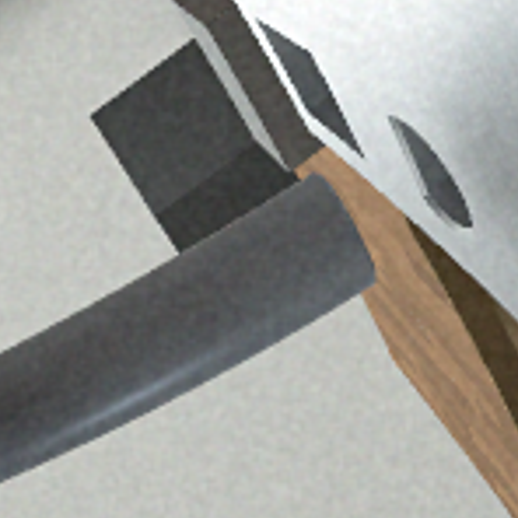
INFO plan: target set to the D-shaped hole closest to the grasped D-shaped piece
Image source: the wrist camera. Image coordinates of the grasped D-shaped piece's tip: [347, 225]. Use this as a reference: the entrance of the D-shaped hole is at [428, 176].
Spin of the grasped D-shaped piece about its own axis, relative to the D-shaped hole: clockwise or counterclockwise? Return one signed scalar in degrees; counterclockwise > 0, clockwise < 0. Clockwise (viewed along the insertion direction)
0
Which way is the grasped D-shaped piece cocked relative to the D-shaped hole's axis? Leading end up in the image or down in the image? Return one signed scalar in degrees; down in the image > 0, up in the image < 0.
+5
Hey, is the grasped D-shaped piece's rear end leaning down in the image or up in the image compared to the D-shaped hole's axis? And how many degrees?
5° up
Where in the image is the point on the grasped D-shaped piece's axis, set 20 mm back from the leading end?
[196, 316]
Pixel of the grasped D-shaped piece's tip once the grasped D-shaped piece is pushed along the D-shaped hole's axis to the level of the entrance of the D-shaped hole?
[424, 165]
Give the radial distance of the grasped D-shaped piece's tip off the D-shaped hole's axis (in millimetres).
2.0
